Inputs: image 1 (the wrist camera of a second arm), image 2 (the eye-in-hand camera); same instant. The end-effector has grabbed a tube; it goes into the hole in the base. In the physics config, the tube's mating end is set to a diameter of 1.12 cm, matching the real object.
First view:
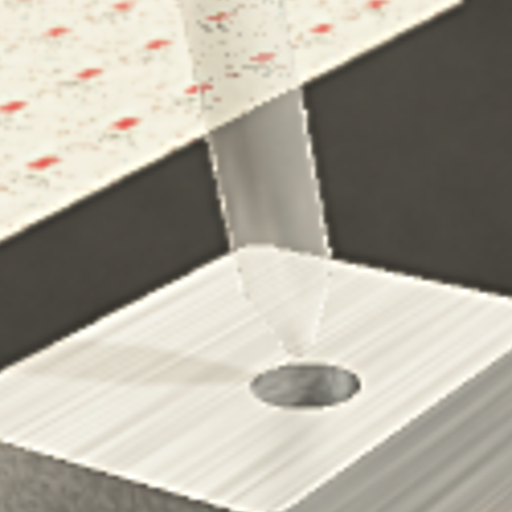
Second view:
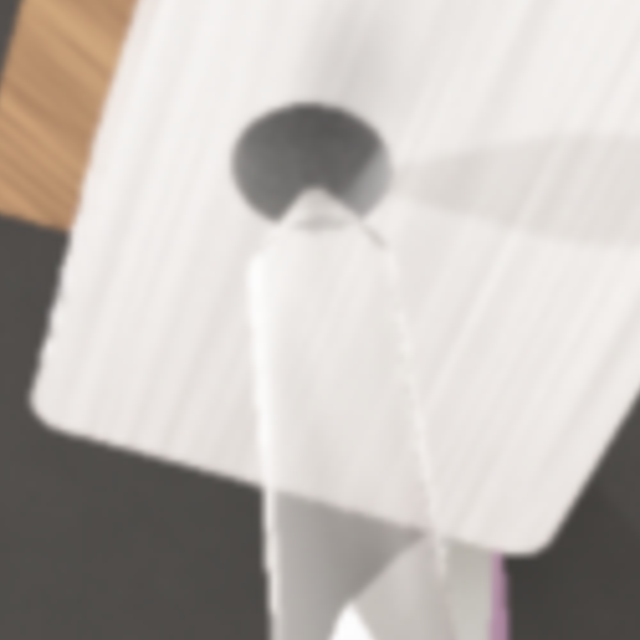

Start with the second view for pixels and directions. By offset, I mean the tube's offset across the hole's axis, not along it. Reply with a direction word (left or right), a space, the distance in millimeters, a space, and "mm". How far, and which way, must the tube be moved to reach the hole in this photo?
left 1 mm
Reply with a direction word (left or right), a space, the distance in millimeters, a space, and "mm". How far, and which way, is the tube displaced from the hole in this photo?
right 1 mm
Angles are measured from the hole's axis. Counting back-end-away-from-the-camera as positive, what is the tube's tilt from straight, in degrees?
-5 degrees
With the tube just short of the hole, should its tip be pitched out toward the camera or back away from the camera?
Out toward the camera
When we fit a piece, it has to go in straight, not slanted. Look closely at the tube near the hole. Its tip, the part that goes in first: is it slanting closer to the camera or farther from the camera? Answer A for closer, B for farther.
B
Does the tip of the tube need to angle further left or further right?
Further right
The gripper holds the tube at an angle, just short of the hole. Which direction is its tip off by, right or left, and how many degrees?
Left, 7 degrees
